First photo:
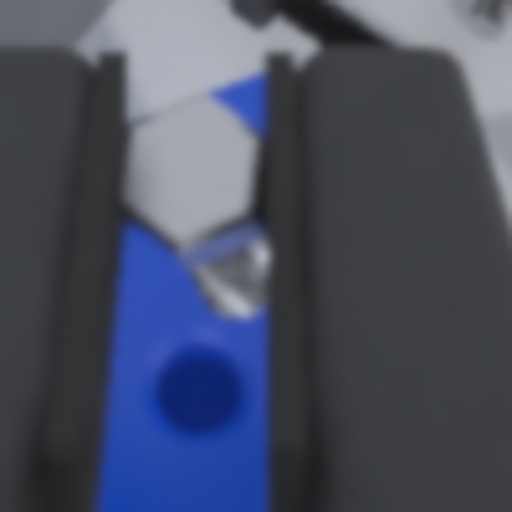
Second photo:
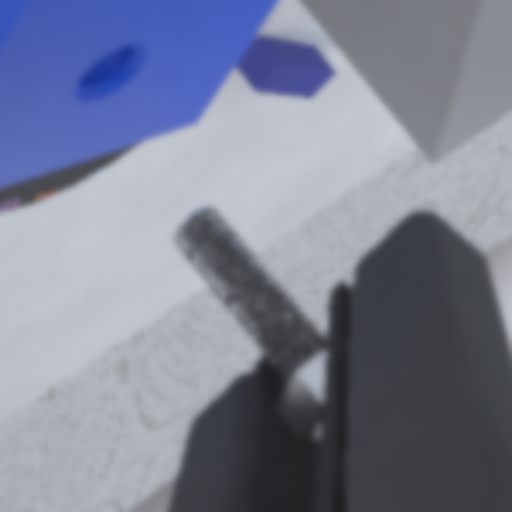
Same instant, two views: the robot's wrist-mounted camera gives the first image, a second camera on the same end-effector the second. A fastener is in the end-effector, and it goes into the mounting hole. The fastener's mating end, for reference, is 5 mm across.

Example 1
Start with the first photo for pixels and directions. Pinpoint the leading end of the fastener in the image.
x=237, y=279

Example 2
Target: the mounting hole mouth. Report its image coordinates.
x=198, y=383

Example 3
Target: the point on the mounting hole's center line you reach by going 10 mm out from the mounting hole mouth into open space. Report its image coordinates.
x=195, y=332

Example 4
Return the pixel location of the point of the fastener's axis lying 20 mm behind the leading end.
x=193, y=178

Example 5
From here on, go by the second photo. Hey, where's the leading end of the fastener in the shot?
x=194, y=224

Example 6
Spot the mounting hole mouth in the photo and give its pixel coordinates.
x=111, y=73

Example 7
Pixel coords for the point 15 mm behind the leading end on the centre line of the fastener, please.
x=298, y=349

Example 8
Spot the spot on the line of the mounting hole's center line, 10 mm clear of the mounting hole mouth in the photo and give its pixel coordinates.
x=171, y=155

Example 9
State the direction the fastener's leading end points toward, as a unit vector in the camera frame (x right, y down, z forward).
[-0.64, -0.60, 0.48]

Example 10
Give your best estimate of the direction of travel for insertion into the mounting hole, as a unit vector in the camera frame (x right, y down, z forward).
[-0.61, -0.70, 0.38]

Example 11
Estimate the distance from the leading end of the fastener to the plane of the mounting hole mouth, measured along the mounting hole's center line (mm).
15.7 mm

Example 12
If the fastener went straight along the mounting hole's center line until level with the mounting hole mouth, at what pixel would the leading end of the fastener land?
x=100, y=93

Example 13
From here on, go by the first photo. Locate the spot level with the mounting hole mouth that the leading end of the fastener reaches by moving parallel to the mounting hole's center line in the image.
x=239, y=364

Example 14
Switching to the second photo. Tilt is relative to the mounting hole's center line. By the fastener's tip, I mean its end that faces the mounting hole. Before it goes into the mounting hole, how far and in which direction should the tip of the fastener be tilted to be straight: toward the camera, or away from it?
7° toward the camera

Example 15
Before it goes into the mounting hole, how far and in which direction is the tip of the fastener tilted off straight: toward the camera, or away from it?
7° away from the camera

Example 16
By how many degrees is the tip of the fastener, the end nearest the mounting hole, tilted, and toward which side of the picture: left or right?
4° to the left

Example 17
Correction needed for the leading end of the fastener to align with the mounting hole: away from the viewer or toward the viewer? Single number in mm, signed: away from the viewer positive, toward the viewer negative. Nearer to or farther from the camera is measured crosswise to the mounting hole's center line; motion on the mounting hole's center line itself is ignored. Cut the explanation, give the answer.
-2.4
